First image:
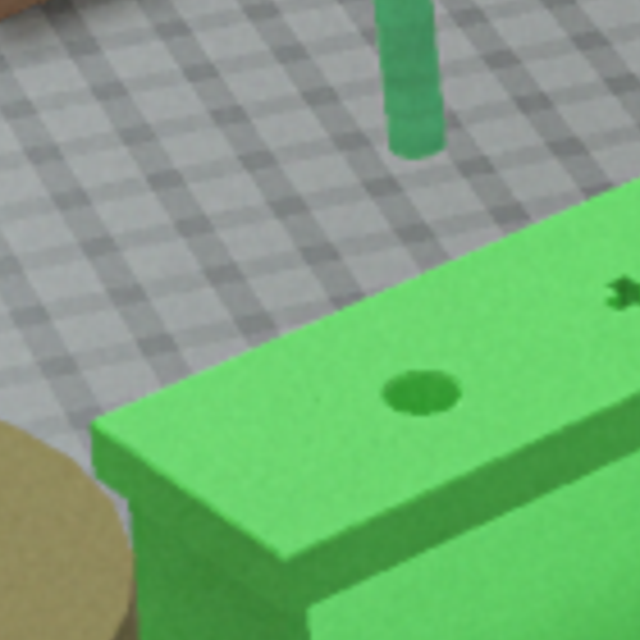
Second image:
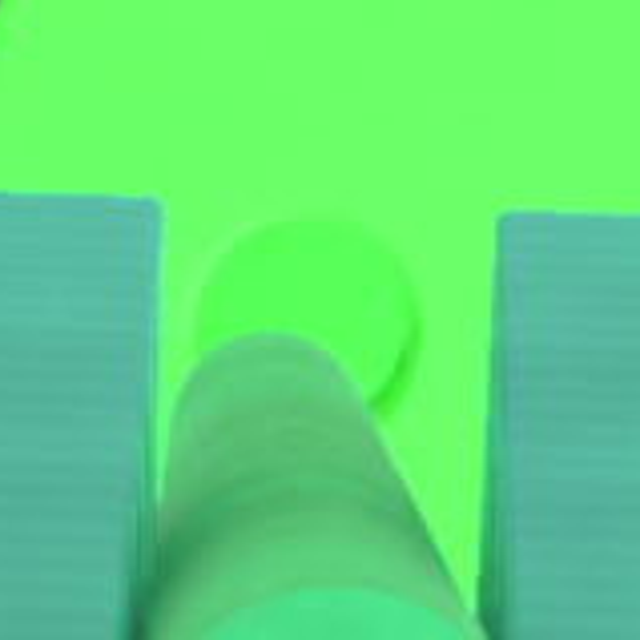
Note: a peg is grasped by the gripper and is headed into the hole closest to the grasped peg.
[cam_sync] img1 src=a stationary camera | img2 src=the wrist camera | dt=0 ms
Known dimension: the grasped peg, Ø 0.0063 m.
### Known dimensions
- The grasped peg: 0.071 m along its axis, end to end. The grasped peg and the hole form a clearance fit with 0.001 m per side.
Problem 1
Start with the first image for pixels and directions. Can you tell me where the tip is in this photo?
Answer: [417, 144]
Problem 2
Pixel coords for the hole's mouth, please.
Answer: [422, 392]
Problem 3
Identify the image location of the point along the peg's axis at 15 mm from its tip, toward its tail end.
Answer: [405, 22]
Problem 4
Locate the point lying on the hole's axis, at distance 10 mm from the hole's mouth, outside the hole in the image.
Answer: [419, 313]
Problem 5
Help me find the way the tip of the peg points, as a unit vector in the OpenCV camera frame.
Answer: [0.09, 0.87, 0.48]
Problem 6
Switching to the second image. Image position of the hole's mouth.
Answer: [301, 332]
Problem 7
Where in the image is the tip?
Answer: [267, 434]
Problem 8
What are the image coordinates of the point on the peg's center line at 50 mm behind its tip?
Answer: [303, 635]
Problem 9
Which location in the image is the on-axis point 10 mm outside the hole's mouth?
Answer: [298, 359]
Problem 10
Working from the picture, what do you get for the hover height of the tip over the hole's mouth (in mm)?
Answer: 31 mm
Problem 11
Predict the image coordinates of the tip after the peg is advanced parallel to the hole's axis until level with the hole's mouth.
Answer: [281, 337]
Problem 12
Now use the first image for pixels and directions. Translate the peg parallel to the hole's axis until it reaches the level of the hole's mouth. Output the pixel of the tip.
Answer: [429, 392]
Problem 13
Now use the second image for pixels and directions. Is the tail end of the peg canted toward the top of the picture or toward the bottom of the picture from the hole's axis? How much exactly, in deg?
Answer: up, 2.2°
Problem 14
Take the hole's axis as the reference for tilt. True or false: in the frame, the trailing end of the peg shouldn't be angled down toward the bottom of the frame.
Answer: False
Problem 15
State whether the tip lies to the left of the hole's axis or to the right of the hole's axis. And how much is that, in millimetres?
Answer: left, 1 mm
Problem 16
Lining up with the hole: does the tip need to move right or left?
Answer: right
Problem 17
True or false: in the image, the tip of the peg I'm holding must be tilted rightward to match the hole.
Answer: True
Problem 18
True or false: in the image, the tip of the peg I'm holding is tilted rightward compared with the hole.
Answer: False
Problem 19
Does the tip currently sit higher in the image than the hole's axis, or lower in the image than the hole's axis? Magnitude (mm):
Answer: 0 mm
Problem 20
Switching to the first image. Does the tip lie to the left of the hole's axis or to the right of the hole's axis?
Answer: right
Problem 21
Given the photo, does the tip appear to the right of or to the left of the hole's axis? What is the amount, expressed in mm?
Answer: right, 1 mm
